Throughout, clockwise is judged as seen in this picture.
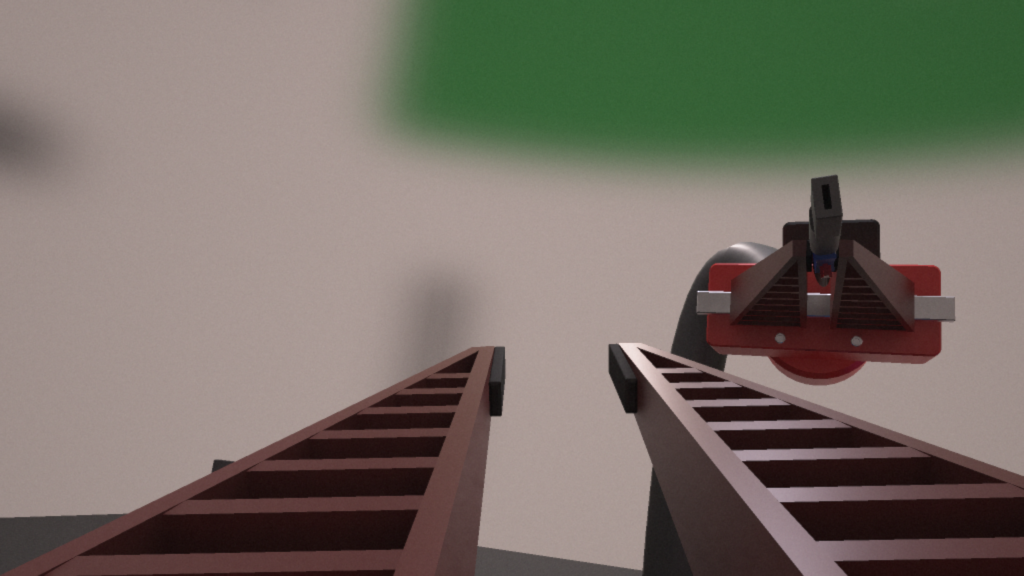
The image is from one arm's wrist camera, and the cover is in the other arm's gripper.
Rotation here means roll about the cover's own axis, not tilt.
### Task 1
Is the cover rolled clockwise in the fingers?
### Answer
no
